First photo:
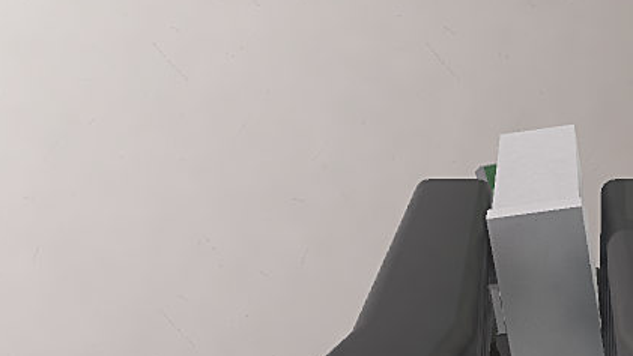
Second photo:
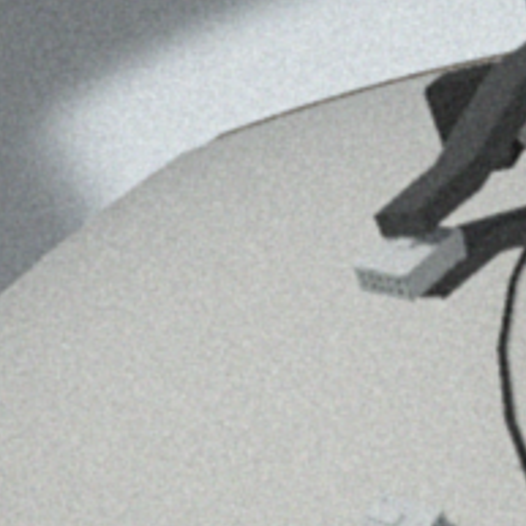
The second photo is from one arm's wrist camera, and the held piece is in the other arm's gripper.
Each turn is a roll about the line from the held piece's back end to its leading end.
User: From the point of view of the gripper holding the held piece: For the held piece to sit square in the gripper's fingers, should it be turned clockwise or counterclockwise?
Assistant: clockwise
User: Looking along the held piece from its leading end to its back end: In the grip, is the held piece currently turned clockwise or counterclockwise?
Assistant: clockwise
